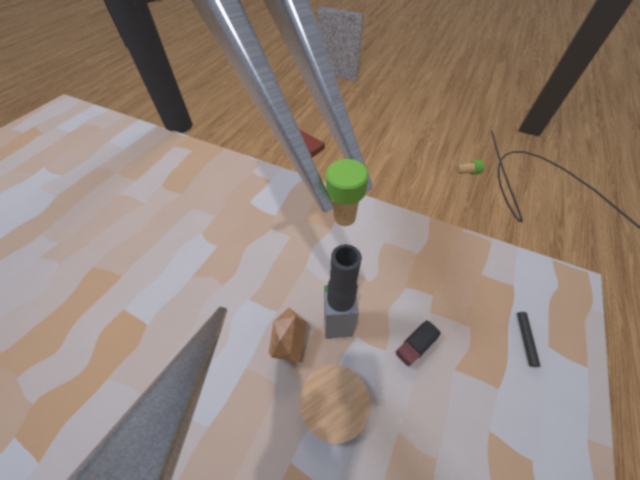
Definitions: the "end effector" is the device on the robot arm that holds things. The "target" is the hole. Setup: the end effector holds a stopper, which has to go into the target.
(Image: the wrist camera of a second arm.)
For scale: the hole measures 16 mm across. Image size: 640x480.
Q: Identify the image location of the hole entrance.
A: (346, 256)
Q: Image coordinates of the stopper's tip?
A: (344, 217)
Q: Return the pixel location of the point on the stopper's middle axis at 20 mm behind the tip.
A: (346, 194)
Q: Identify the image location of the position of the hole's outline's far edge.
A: (347, 247)
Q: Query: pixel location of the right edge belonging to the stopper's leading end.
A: (355, 218)
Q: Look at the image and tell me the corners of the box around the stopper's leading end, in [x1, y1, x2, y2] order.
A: [333, 209, 355, 226]
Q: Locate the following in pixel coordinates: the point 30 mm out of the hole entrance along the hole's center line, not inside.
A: (349, 230)
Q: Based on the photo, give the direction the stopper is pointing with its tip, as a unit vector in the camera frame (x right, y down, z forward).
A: [0.04, 0.56, 0.83]
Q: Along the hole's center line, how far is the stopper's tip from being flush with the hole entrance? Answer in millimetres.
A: 41 mm
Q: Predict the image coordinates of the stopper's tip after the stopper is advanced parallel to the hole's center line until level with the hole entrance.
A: (341, 254)
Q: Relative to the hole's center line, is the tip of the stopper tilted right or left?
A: Right
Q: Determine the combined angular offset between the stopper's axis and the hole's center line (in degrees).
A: 3
